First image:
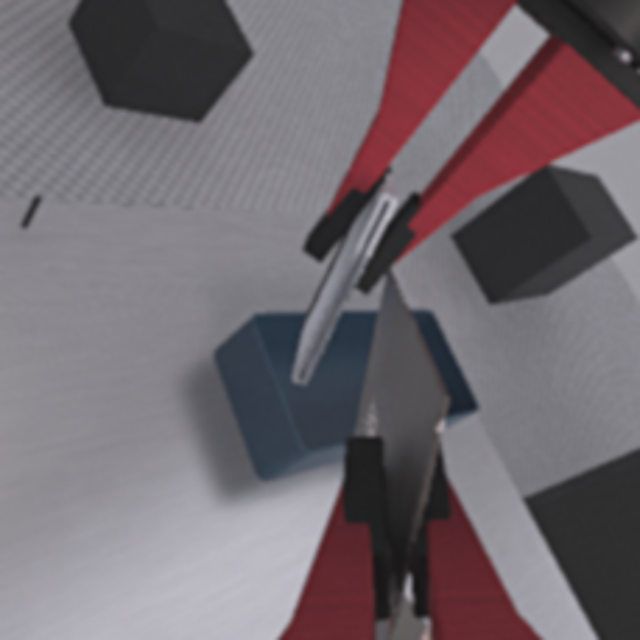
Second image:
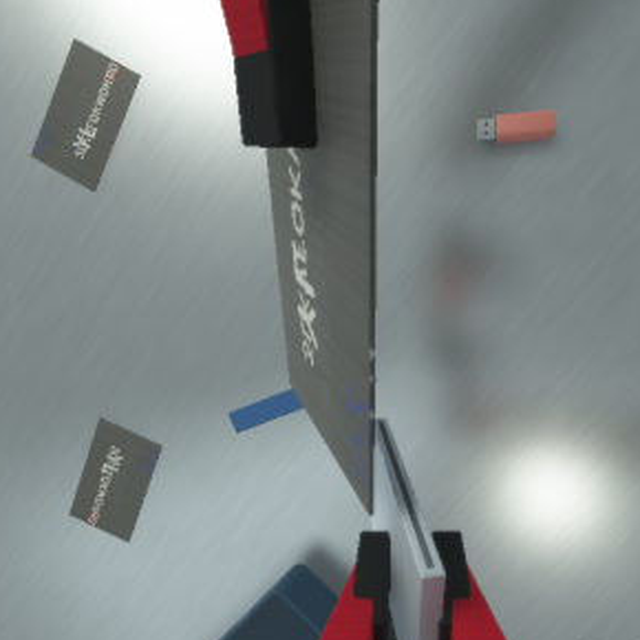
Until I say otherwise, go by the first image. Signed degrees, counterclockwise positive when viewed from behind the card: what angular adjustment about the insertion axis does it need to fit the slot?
-15
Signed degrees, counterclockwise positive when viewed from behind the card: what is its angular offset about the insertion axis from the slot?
+15
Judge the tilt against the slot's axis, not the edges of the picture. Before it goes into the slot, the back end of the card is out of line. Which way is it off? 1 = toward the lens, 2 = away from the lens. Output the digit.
1
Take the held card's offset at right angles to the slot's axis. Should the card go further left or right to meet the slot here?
left
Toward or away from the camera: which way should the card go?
Toward the camera
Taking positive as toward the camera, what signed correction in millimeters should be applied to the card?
+18.6 mm
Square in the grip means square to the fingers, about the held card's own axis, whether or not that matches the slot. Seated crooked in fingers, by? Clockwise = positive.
+13°
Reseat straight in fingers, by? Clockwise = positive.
-13°
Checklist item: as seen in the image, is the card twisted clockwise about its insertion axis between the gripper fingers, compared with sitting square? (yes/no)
Yes
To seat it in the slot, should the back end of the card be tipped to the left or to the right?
left
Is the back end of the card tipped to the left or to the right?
right
